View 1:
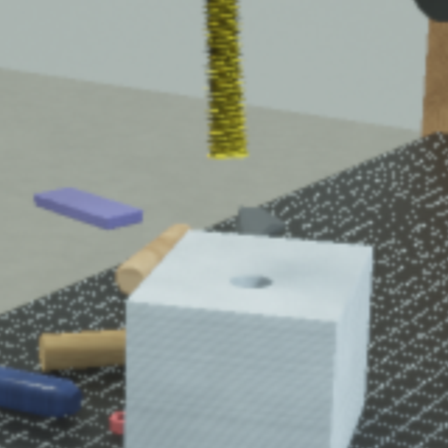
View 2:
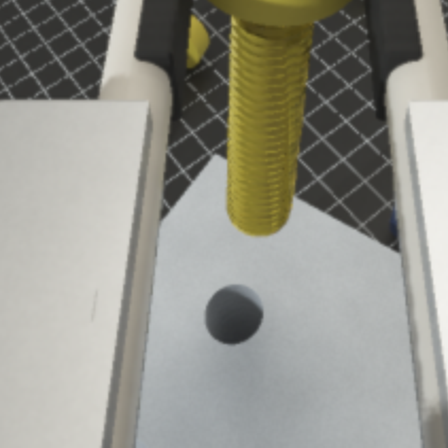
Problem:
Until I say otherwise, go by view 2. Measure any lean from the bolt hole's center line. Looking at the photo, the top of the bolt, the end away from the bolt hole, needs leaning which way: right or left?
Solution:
left

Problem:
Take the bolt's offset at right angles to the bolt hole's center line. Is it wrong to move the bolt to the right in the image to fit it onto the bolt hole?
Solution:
Yes

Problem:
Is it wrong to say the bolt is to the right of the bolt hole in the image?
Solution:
No

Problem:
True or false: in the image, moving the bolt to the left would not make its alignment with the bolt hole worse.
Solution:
True

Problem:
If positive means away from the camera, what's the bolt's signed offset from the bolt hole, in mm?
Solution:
+2 mm

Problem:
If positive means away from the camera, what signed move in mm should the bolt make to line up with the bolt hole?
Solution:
-2 mm
